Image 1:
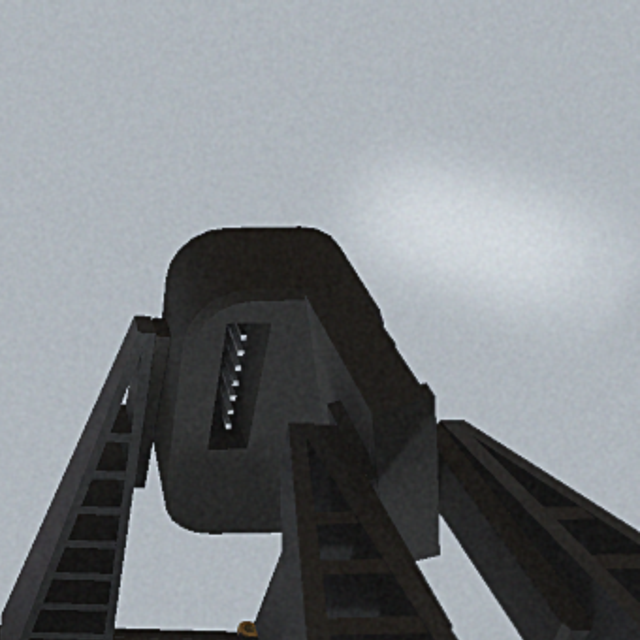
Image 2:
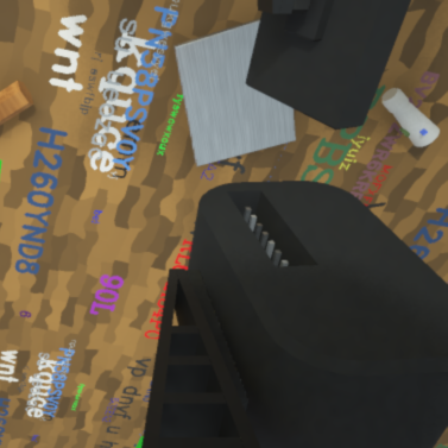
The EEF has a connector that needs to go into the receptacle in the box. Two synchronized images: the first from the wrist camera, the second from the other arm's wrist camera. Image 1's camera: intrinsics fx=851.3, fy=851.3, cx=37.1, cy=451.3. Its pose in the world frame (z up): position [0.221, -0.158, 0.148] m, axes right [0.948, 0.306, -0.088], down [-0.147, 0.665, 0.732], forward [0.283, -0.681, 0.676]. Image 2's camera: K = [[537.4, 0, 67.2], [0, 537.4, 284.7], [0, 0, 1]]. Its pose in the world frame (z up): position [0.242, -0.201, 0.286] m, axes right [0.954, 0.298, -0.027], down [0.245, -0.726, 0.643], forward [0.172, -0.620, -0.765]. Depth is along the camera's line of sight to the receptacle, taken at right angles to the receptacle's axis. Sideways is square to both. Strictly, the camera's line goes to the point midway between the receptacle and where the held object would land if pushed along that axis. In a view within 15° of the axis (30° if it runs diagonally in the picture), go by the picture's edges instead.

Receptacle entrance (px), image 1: (237, 389)
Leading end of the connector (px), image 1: (336, 360)
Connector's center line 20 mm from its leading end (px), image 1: (401, 476)
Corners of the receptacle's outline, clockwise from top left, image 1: (226, 323), (271, 322), (247, 449), (207, 449)
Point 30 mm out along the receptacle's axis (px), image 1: (291, 549)
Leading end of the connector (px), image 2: (298, 104)
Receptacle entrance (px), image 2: (267, 224)
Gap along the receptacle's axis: 13.1 mm
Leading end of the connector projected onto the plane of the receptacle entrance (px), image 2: (278, 181)
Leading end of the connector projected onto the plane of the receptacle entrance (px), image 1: (307, 302)
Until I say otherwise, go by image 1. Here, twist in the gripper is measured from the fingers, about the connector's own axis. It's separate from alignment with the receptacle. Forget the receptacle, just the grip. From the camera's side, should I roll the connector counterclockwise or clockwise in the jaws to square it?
clockwise
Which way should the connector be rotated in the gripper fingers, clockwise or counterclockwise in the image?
Clockwise
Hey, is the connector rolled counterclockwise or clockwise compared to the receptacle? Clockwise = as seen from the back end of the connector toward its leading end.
Counterclockwise
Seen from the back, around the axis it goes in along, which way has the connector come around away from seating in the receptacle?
Counterclockwise
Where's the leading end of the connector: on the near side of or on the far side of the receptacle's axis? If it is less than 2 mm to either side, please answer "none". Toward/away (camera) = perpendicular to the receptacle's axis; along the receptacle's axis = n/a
Near side
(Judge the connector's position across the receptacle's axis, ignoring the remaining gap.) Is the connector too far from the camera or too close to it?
Too close to the camera, by 8.8 mm.
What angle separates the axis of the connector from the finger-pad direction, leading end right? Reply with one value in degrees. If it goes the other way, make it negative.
-2
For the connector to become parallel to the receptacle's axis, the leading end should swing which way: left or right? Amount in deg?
Right, 1°
